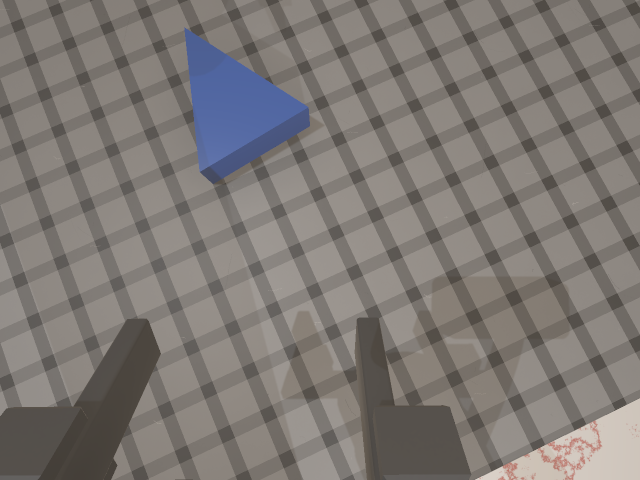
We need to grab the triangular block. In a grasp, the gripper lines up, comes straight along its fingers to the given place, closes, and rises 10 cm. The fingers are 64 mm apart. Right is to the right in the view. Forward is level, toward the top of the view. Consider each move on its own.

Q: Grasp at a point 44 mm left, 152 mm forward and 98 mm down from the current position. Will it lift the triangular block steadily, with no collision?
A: No.

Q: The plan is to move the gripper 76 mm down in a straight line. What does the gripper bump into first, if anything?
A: Nothing
